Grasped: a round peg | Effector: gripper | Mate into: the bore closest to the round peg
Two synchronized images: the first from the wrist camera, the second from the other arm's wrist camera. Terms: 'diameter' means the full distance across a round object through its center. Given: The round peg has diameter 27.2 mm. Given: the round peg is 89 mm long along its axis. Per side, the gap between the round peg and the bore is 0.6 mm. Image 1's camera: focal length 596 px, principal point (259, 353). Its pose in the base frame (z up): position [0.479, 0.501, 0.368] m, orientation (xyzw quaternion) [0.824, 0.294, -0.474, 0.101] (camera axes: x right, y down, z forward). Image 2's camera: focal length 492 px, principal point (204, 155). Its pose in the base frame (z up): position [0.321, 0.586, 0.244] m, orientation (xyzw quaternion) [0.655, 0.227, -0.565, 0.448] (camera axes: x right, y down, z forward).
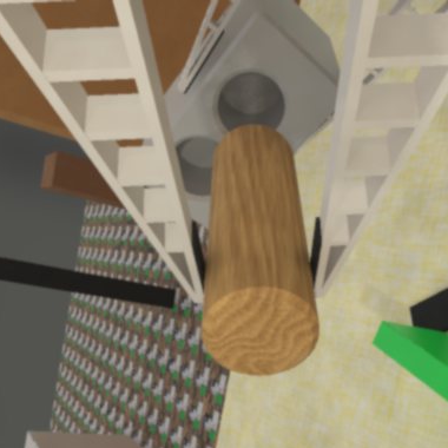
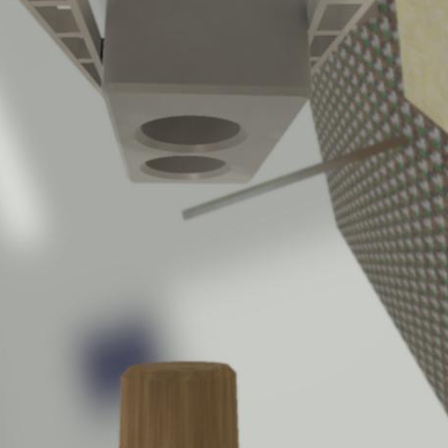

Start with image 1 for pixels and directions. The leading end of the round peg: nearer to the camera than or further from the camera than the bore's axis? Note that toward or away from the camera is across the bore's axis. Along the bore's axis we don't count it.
Nearer
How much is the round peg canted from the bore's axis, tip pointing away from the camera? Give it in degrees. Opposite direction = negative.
1
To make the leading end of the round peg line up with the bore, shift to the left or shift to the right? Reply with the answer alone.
Left
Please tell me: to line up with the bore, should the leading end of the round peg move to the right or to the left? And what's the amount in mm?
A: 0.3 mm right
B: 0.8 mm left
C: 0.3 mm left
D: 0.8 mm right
B
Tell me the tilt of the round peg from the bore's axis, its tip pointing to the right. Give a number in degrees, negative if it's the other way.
-1
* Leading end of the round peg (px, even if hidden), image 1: (253, 162)
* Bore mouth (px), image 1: (251, 109)
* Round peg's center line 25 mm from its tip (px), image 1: (255, 199)
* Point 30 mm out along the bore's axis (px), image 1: (251, 140)
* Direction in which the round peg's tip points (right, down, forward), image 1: [-0.03, -0.69, 0.73]
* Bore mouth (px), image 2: (190, 136)
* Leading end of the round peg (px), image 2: (179, 365)
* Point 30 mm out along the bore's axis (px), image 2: (191, 243)
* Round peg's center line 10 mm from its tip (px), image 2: (179, 412)
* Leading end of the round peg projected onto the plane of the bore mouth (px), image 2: (180, 130)
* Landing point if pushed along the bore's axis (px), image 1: (253, 94)
